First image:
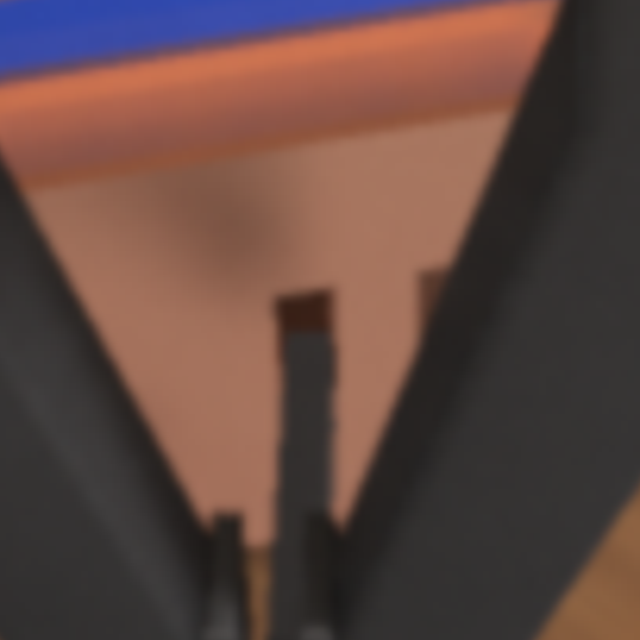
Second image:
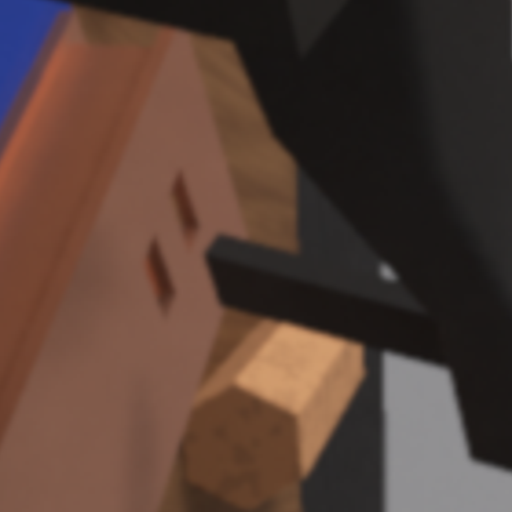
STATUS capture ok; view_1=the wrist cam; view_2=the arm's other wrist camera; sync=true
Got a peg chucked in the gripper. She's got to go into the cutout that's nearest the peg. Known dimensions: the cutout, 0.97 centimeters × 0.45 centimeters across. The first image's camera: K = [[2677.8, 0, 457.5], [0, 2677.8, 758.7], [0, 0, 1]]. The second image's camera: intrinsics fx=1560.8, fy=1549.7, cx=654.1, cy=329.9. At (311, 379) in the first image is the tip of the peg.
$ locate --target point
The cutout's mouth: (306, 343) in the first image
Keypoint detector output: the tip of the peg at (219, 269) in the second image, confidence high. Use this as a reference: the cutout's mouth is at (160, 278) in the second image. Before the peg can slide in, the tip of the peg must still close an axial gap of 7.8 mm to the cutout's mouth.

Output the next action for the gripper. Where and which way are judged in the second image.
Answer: Tilt the peg's tail end 12 degrees toward the top of the picture and 10 degrees further from the camera, pivoting on its leading end. Shift the peg 1 mm toward the bottom of the picture and 3 mm further from the camera. Then guide it straight in.
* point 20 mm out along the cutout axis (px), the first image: (375, 526)
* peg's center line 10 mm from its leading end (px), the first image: (306, 477)
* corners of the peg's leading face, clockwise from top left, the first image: (284, 332), (333, 332), (337, 424), (290, 424)
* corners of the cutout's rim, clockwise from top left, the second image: (154, 233), (175, 292), (165, 322), (143, 263)
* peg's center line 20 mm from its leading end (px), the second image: (384, 315)
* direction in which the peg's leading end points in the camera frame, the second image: [-0.94, -0.25, 0.22]
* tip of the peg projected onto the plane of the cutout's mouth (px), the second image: (148, 266)
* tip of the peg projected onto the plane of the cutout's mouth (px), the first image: (285, 310)

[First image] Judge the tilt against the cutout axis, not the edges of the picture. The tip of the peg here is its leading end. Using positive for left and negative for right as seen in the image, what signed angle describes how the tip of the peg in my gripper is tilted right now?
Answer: -15°

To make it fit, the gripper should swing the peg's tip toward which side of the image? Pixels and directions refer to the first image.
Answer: Left
